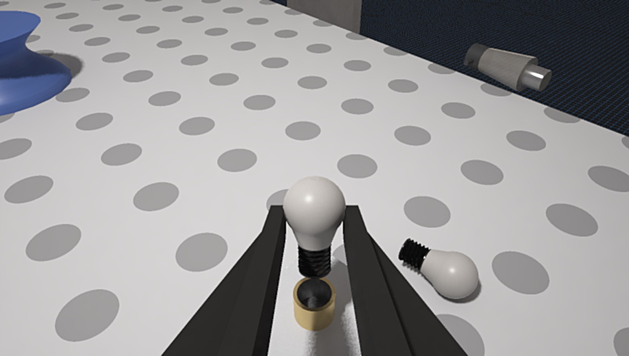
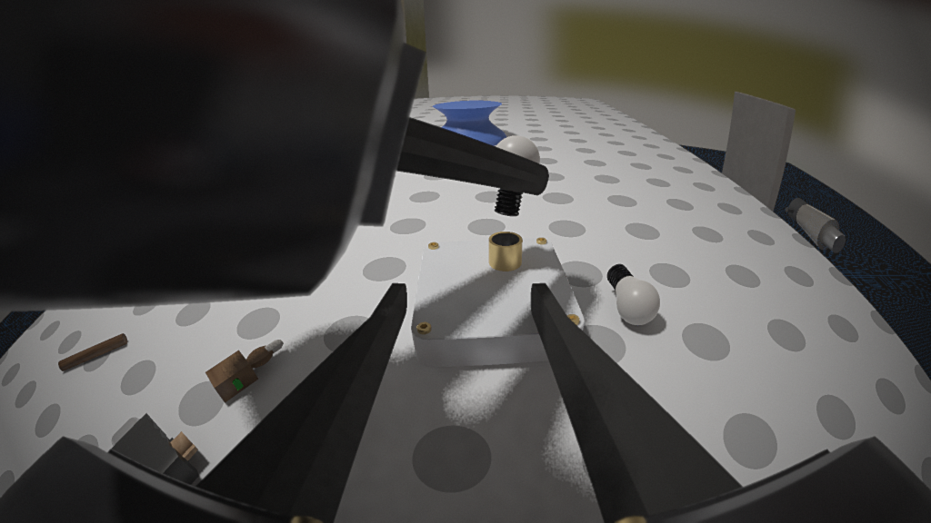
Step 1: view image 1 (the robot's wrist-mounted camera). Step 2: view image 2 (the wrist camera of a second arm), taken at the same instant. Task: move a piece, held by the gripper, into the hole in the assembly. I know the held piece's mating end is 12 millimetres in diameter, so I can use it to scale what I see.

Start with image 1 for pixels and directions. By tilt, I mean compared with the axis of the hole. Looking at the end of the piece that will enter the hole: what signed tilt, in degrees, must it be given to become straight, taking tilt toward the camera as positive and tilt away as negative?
-15°

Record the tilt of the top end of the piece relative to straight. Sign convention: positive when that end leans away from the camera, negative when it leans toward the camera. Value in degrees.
15°

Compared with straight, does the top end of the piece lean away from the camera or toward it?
away
